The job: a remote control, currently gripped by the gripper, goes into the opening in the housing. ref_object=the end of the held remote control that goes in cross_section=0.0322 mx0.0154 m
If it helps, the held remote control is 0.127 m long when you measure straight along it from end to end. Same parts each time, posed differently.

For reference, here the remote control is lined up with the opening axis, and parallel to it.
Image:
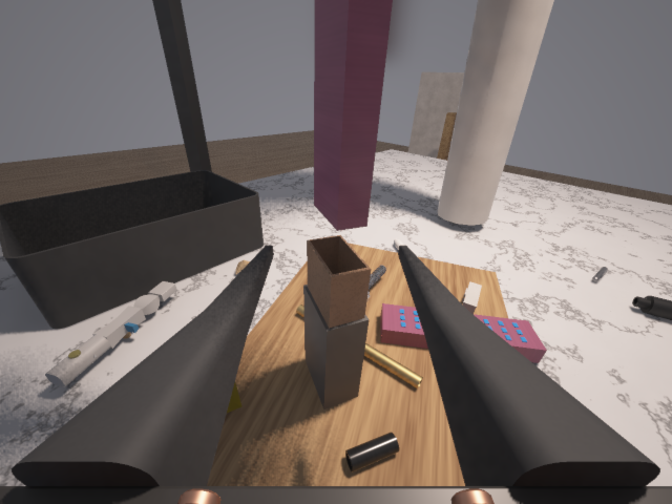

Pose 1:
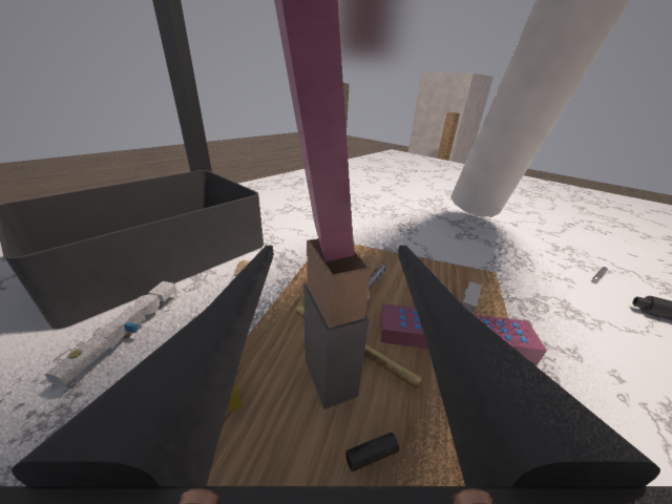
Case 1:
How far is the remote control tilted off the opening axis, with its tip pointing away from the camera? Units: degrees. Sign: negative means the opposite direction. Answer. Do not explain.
12
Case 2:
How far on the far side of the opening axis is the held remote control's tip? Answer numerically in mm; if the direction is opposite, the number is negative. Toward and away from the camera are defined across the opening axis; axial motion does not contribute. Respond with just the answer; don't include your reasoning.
5.8
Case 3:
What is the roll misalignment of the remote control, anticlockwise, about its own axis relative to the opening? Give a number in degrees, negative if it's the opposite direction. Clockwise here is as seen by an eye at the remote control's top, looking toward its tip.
-10
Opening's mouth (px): (336, 253)
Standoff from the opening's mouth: 5.2 mm

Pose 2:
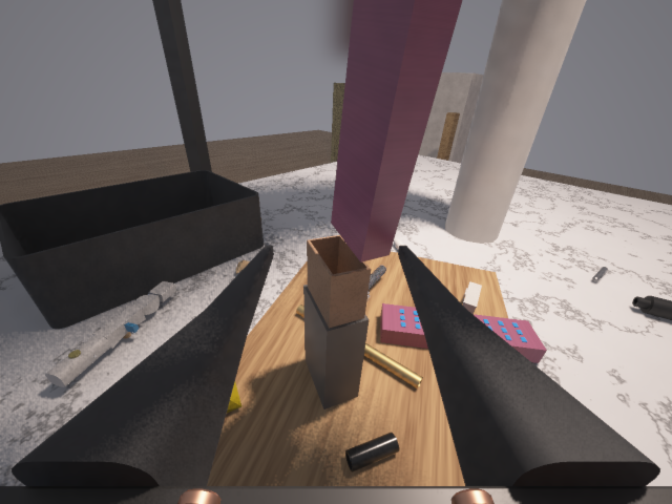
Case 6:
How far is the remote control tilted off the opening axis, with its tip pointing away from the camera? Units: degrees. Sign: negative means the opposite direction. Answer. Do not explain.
8
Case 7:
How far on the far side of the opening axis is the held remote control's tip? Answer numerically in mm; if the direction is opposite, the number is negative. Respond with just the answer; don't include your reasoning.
-7.9
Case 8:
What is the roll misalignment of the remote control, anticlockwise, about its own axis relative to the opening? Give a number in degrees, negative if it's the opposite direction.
3
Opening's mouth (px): (336, 253)
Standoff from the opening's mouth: 14.2 mm

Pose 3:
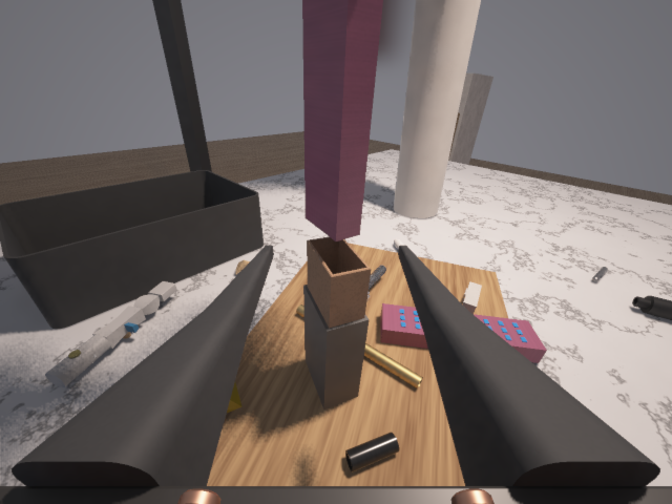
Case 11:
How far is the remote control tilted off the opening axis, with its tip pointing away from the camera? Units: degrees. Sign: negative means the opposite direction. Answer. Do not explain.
0
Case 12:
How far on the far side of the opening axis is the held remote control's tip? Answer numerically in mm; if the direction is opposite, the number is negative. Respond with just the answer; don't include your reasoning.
11.0
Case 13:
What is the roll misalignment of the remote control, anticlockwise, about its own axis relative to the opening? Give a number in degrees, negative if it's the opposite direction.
11
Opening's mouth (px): (336, 253)
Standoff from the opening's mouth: 10.6 mm

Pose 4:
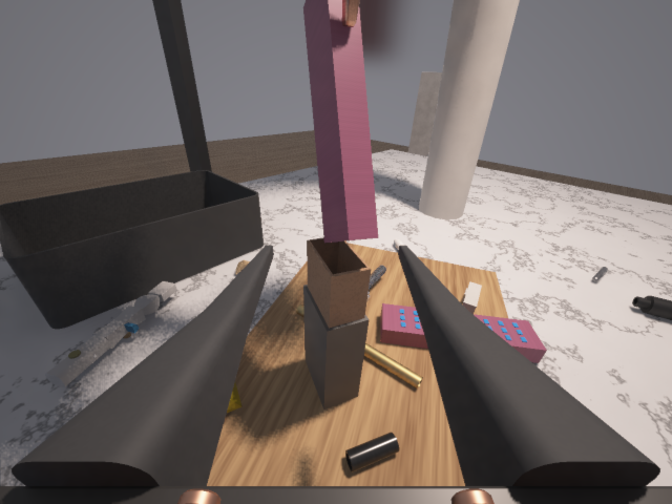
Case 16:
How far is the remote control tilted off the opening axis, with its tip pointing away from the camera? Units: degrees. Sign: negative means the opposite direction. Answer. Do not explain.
-29
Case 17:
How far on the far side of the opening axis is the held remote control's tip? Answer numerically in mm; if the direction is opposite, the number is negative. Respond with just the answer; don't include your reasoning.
-4.1
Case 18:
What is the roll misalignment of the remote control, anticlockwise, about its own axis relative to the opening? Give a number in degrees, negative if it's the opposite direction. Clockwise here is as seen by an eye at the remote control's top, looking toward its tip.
1
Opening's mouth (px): (336, 253)
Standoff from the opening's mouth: 10.3 mm

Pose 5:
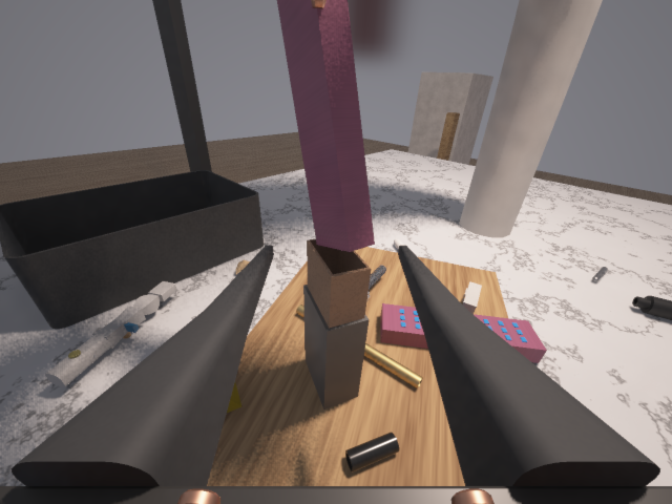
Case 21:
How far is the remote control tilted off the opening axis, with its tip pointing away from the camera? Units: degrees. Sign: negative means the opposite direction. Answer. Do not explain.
-17
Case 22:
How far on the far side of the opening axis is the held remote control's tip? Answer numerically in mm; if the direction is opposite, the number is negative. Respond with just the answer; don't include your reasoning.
-0.6
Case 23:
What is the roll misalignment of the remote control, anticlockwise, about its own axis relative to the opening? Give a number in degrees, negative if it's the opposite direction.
11
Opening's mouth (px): (336, 253)
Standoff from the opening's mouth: 5.9 mm

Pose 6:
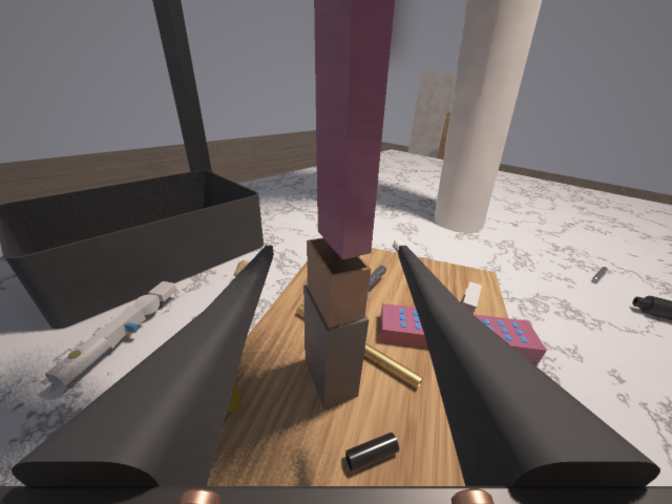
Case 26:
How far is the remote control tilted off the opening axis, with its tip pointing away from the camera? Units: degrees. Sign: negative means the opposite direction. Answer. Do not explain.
-1
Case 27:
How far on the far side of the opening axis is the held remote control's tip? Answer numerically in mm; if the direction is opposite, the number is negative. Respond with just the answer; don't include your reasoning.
-2.4
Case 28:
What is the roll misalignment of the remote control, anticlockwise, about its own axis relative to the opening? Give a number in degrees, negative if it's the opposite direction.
2
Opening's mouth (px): (336, 253)
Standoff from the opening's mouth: 8.5 mm

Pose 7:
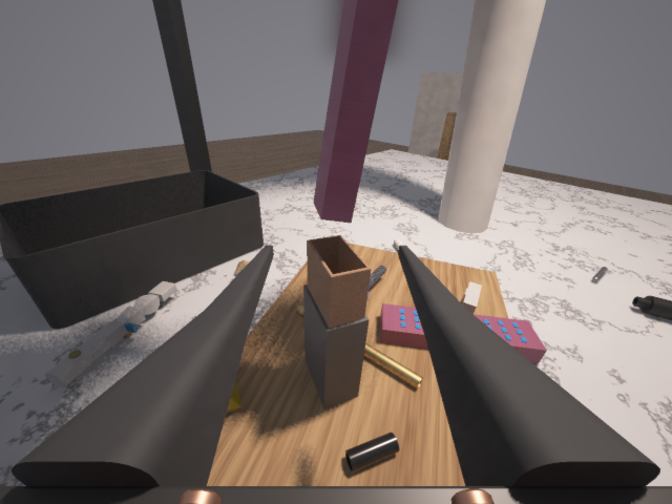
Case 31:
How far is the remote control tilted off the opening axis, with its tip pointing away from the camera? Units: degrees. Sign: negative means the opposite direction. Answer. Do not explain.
-8
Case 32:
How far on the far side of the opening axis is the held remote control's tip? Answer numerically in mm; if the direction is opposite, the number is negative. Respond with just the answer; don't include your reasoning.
10.0
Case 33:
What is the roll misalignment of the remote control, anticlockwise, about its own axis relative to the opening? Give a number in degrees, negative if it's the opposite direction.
-13
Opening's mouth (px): (336, 253)
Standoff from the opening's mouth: 19.5 mm
